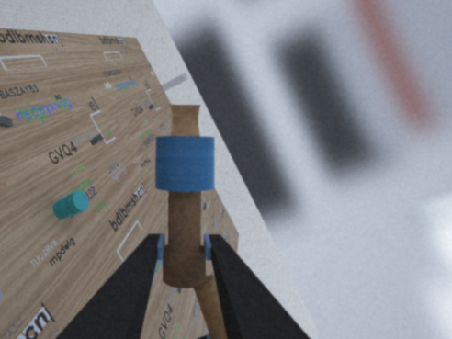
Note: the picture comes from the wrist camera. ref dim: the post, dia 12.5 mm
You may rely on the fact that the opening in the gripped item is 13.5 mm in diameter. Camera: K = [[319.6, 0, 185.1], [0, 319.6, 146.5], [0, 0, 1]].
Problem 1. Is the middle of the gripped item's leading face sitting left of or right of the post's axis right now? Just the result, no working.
left
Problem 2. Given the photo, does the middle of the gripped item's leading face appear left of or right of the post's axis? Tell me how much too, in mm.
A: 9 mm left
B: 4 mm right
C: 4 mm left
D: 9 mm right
A
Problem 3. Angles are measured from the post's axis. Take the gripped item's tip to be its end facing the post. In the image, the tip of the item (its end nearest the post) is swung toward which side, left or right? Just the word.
left
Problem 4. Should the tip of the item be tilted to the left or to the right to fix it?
The tip should be tilted to the right.
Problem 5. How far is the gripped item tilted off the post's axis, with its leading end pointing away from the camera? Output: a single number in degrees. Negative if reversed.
3
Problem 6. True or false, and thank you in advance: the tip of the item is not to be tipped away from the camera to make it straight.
True
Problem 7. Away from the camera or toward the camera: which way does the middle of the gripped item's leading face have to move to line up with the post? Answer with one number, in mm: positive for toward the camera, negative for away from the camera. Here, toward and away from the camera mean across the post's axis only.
1
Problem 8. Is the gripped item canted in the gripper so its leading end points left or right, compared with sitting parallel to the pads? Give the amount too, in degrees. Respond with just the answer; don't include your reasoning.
0°
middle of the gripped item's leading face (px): [184, 279]
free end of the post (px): [204, 279]
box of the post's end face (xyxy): [195, 274, 213, 285]
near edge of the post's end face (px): [206, 283]
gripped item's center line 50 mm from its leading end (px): [184, 173]
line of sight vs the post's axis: 68°
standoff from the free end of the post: 3 mm
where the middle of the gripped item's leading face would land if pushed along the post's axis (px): [186, 286]
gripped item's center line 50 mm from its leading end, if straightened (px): [149, 179]
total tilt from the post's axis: 20°
